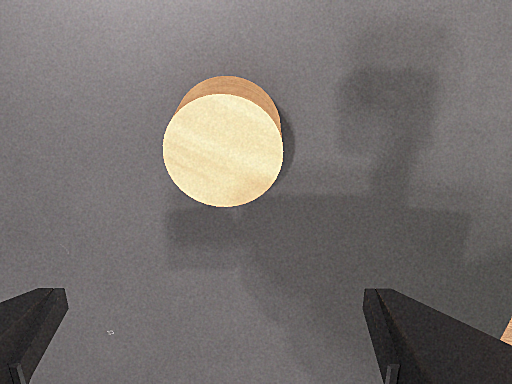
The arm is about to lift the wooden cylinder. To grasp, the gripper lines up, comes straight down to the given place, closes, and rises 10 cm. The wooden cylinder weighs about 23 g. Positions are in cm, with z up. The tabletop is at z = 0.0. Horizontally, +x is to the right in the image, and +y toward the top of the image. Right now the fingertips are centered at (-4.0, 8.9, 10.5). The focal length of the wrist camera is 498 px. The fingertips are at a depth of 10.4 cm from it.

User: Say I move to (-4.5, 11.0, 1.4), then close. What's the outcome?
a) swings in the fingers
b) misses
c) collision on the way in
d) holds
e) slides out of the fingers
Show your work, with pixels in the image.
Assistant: Open fingertips: (133, 90) and (306, 89)
Their height above the table: 1.4 cm
Way in: clear.
The fingers overlap it by 1.3 cm from their tips.
They meet a corner or a slope.
That's too steep for friction to hold.
Answer: e

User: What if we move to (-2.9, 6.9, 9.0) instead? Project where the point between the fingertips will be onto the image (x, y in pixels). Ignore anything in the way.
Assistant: (265, 322)

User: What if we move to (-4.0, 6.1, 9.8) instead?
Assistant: (221, 370)

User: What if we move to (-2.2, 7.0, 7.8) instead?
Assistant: (289, 291)

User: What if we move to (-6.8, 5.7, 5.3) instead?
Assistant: (147, 277)

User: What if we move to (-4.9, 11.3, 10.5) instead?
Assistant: (160, 191)

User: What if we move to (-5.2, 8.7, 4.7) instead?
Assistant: (193, 186)
